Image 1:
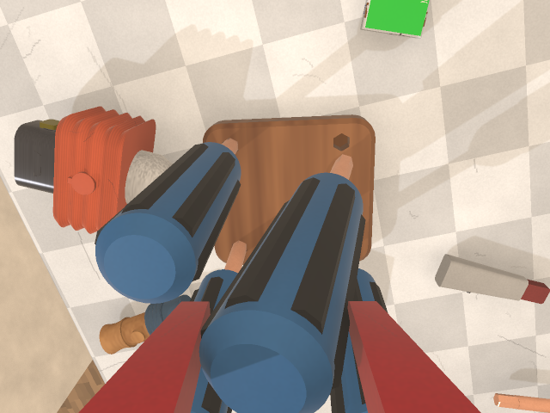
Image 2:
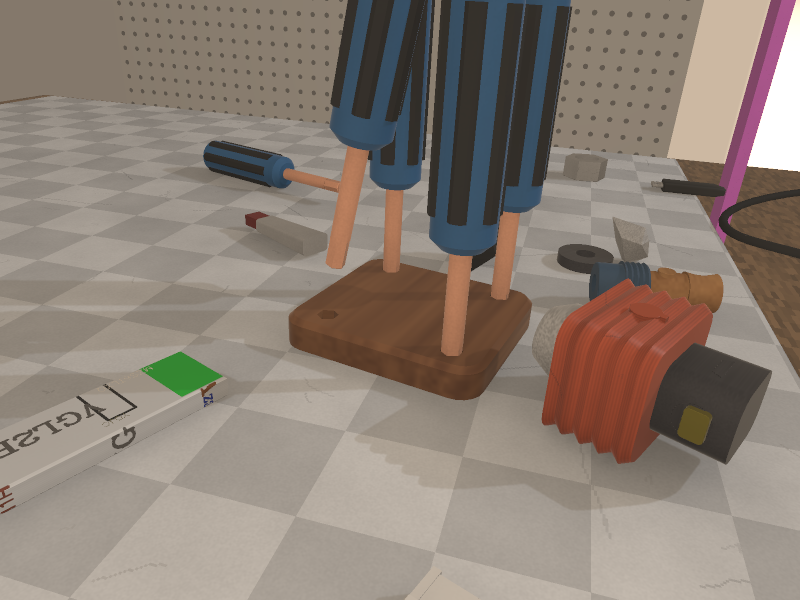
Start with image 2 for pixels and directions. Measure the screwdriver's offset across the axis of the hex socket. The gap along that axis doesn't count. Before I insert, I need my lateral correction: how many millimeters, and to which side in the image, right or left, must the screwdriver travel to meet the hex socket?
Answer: 2.4 mm, left
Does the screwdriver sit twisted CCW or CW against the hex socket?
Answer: It sits twisted 12.9° CCW.
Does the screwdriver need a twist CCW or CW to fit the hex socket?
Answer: It needs a 12.9° twist CW.
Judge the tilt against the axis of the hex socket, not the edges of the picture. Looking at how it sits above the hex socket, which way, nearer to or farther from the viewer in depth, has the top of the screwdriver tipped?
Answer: Toward the viewer
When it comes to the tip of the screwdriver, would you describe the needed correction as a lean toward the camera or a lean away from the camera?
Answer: Toward
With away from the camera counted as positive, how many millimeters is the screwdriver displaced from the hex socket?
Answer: 3.2 mm
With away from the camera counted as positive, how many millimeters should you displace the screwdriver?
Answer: -3.2 mm
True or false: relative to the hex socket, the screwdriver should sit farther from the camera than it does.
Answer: False
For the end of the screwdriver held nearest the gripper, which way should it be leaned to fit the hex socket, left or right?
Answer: left
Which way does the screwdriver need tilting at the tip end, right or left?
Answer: Right
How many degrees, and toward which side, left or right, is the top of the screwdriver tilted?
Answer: 9.9 degrees, right
